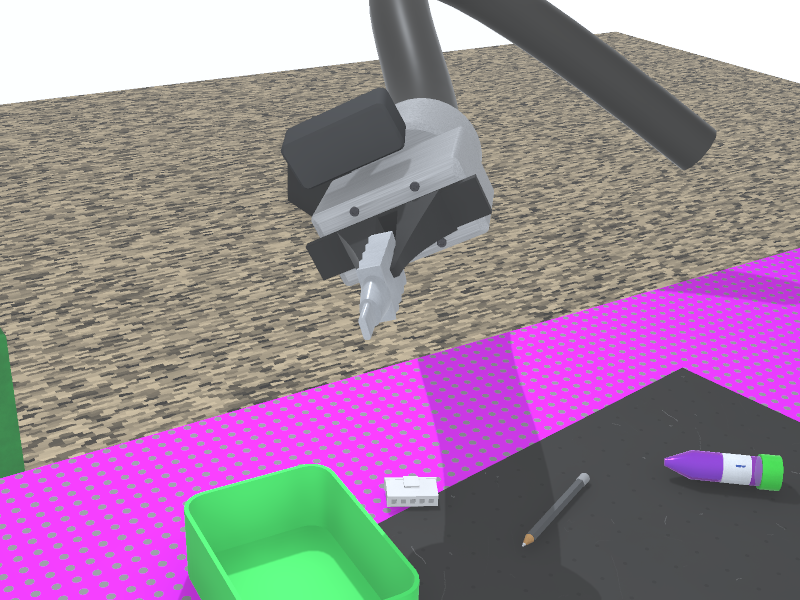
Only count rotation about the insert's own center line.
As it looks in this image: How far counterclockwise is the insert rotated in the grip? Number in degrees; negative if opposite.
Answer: -10
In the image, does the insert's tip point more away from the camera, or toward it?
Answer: toward
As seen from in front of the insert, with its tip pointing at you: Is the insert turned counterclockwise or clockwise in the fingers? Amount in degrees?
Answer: clockwise, 10°
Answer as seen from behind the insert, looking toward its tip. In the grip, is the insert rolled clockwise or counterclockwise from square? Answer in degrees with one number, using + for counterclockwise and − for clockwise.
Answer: 10
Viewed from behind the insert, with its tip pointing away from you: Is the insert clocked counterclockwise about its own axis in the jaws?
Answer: yes
